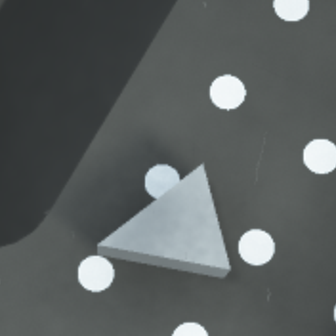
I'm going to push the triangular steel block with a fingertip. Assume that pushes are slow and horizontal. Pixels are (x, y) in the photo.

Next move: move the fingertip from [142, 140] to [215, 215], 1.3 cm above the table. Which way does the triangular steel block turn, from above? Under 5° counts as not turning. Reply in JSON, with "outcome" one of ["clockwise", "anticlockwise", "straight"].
{"outcome": "clockwise"}
